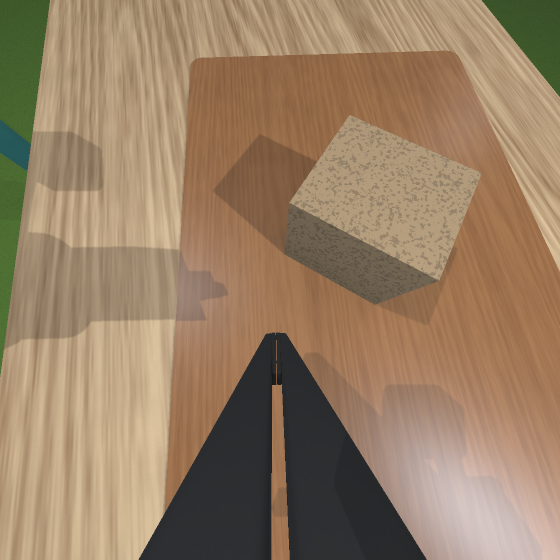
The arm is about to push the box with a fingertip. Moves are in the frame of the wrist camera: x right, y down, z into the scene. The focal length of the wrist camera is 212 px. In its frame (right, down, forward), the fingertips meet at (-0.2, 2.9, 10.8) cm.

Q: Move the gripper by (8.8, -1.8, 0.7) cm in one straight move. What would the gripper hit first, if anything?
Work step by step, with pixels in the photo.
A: Path of the gripper's tip: (276, 337) to (437, 301)
Height above the table: 4.6 cm to 4.6 cm
Nothing is in the way.
Answer: Nothing

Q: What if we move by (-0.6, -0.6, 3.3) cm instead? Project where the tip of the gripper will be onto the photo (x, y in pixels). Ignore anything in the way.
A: (267, 314)

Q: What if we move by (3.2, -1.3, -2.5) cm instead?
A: (356, 322)

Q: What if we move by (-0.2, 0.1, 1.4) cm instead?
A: (273, 333)

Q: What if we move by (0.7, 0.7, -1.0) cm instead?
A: (290, 358)

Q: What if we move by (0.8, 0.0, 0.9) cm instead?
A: (290, 333)

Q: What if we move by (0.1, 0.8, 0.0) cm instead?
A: (278, 353)

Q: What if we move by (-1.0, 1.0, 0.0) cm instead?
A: (256, 356)
